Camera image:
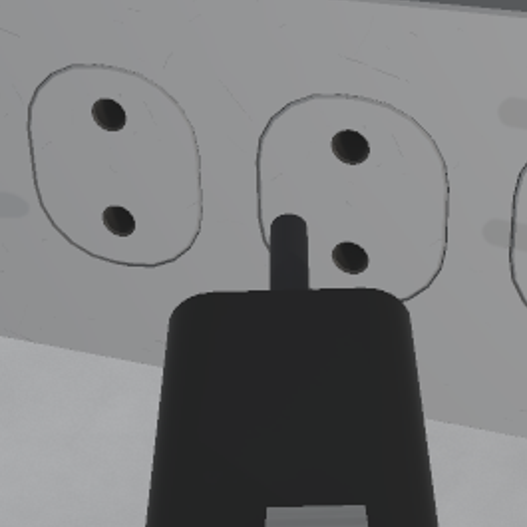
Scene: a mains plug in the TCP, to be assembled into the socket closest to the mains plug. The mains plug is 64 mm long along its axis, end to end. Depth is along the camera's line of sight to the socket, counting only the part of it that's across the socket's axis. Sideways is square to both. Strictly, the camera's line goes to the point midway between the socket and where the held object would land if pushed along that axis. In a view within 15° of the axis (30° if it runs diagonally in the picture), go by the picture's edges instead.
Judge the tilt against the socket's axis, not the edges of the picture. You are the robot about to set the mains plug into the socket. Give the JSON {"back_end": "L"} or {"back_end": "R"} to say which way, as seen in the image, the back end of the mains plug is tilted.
{"back_end": "R"}
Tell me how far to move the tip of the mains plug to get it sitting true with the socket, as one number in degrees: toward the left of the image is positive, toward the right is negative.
-18°
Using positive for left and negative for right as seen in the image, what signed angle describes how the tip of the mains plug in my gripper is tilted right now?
18°
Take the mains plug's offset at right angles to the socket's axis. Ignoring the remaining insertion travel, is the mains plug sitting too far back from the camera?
No.
